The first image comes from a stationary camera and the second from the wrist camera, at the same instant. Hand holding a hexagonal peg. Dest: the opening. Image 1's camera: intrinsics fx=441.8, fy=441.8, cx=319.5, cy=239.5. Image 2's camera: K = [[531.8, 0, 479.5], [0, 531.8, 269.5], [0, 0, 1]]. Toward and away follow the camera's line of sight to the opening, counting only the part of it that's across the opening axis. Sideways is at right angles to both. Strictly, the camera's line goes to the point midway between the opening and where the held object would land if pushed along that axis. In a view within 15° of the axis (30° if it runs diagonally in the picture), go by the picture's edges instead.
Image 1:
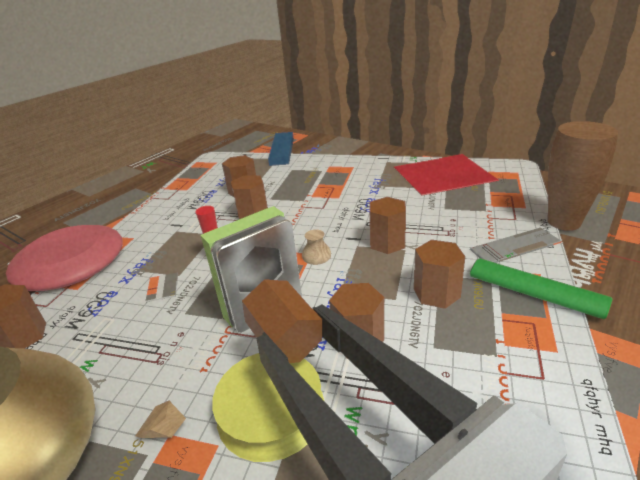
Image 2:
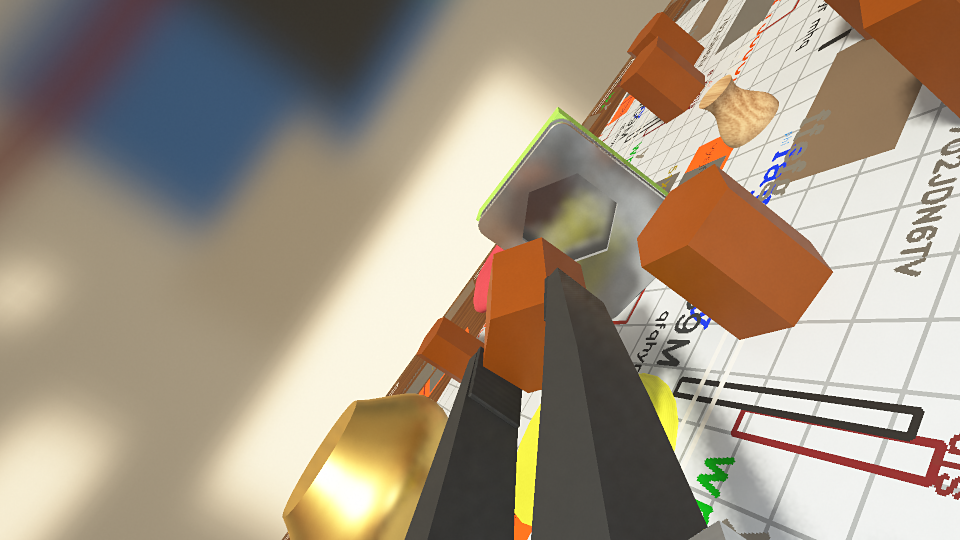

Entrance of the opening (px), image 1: [260, 270]
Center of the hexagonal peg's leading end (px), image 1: [266, 300]
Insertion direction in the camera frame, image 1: [-0.58, -0.40, 0.71]
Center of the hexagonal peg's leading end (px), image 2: [532, 280]
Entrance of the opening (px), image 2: [568, 221]
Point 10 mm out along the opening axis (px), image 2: [569, 230]
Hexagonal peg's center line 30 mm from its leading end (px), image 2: [536, 332]
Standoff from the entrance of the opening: 3.75 cm
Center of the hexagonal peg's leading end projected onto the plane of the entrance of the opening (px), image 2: [534, 241]
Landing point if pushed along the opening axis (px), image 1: [238, 273]
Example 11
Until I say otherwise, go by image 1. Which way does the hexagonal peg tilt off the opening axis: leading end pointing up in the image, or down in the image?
Up
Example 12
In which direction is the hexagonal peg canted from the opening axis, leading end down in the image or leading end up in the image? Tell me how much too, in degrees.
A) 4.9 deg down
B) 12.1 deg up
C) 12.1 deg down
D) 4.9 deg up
D
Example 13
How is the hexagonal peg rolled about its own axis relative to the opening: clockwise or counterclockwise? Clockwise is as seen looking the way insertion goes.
Clockwise
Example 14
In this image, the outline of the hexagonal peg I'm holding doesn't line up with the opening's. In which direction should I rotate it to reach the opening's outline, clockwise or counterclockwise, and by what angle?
Counterclockwise, 1.7°.
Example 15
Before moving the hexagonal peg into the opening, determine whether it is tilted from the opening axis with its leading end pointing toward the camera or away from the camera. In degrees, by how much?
Toward, 4.6 deg
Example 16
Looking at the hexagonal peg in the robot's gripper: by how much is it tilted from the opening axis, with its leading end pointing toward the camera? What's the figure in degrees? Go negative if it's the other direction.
4.6
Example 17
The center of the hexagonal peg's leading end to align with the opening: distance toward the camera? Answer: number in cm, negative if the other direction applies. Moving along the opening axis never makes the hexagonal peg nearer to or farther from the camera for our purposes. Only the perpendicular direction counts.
-1.19
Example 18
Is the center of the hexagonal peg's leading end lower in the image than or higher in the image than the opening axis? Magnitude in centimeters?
Lower, 1.12 cm
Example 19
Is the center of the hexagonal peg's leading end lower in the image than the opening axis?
Yes
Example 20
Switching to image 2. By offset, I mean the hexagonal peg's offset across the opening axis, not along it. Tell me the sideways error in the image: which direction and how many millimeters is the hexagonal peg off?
Left, 14.2 mm
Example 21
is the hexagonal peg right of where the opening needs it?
no
